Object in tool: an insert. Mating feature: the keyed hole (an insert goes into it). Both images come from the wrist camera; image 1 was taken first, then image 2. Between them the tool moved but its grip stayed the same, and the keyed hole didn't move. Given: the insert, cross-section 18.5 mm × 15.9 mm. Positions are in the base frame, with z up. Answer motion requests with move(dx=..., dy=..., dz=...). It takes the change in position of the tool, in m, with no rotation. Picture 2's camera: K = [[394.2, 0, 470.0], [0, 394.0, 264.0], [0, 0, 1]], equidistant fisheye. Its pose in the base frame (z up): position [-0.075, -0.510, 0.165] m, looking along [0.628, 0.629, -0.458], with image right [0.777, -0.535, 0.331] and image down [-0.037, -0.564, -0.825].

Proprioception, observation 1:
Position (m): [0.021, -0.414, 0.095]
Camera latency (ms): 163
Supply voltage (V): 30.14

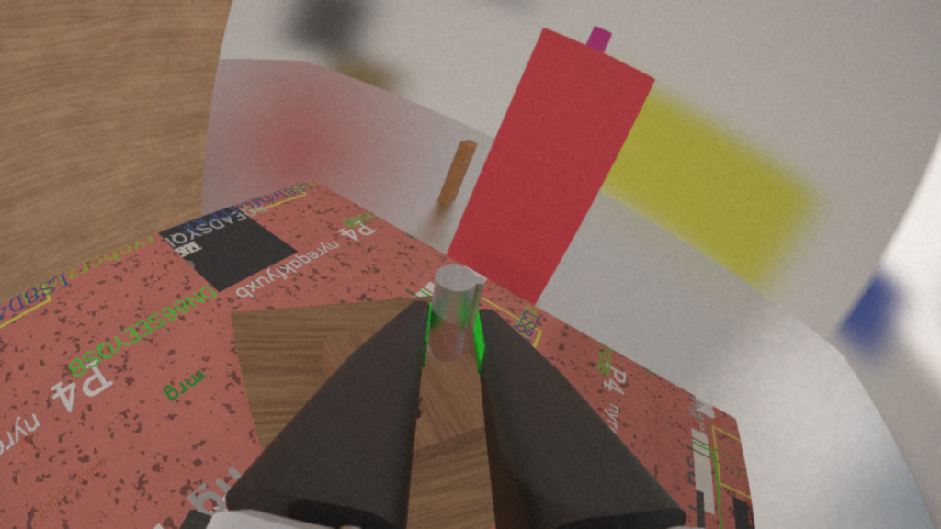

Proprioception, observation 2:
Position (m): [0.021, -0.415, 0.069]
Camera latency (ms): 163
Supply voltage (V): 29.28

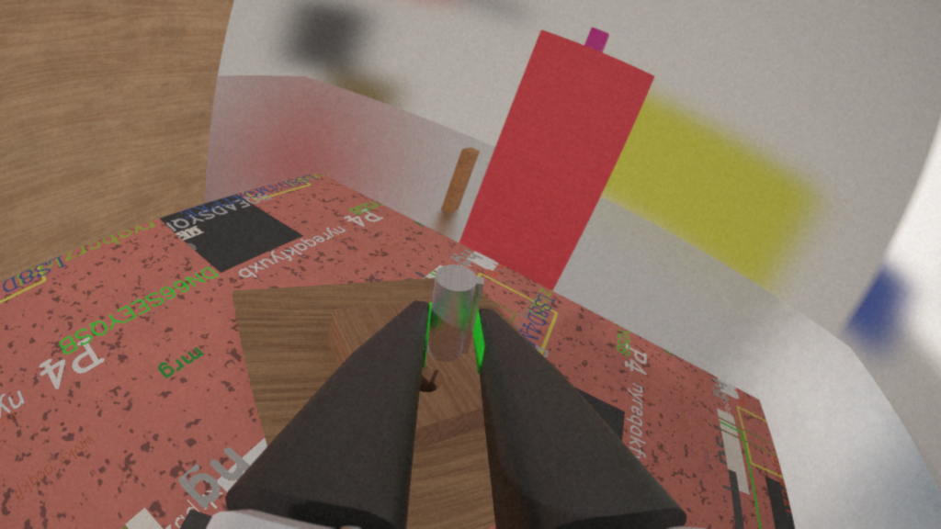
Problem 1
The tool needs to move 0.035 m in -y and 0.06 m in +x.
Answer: move(dx=0.060, dy=-0.035, dz=0.000)

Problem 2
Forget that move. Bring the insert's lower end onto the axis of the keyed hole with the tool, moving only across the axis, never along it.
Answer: move(dx=-0.001, dy=0.005, dz=0.000)
